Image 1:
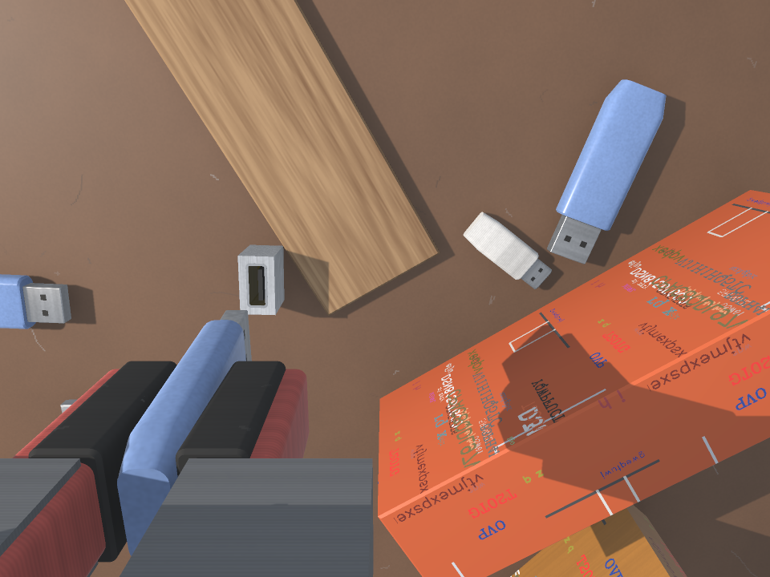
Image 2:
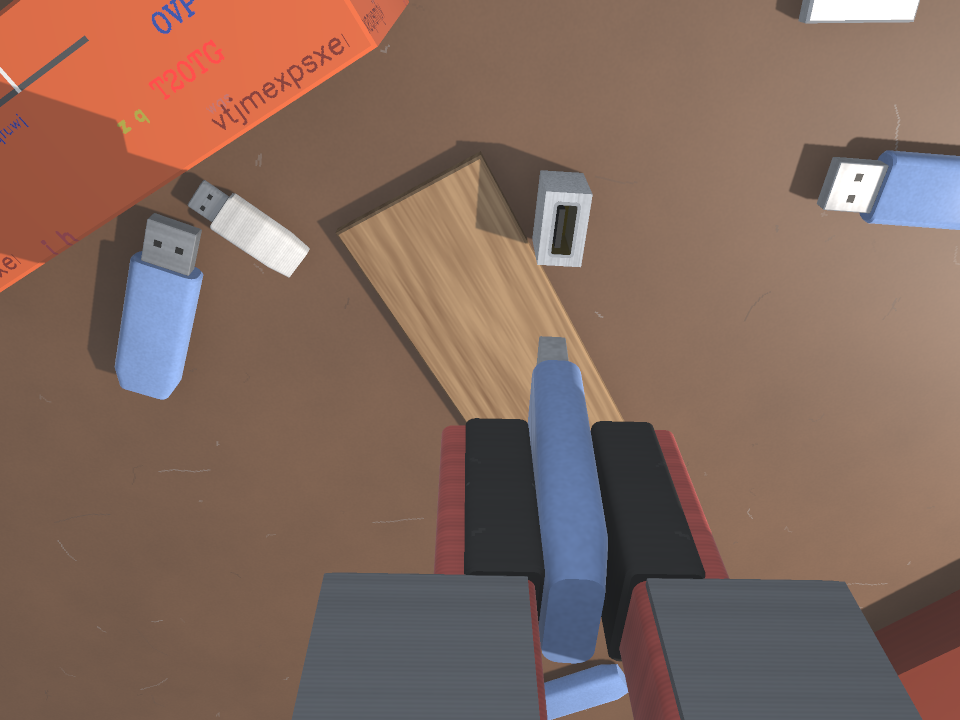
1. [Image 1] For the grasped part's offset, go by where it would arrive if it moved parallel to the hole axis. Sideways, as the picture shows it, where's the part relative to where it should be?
Too far right

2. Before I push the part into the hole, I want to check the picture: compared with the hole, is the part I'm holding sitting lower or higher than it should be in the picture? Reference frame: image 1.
higher

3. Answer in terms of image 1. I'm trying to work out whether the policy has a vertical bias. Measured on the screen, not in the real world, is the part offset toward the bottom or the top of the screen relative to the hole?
Top

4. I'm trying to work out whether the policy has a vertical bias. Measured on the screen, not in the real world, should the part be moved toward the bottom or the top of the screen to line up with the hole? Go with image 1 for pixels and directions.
Bottom

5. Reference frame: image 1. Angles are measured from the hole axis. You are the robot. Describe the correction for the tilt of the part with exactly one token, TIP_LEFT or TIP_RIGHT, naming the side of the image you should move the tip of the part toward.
TIP_RIGHT

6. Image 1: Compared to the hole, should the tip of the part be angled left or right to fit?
Right.

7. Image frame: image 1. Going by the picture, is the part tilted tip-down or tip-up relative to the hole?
tip-up

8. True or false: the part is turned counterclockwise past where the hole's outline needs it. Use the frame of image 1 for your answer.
True

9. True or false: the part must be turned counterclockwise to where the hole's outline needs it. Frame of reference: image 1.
False

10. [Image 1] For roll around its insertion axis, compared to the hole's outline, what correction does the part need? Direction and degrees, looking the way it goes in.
Clockwise 2°
